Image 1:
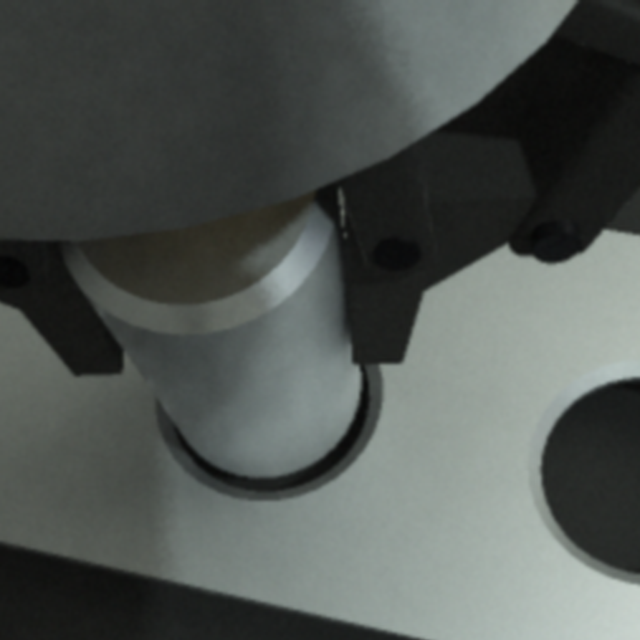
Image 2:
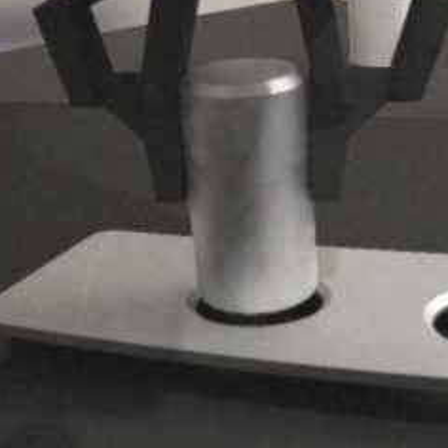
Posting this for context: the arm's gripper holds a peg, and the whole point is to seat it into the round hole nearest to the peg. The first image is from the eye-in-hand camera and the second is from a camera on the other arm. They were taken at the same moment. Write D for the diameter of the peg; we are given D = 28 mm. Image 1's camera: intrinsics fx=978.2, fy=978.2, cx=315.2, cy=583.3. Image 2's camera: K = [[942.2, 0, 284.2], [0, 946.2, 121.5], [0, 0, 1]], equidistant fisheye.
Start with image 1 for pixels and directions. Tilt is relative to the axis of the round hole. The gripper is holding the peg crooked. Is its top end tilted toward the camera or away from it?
toward

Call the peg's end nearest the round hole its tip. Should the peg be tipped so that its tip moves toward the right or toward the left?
Its tip should move toward the left.
